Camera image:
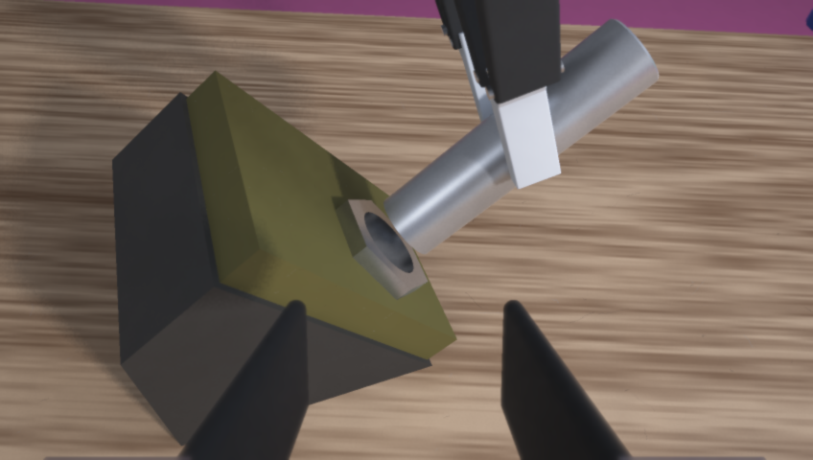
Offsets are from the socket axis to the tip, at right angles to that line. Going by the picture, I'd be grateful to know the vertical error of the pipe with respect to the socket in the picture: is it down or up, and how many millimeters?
Up, 0.9 mm
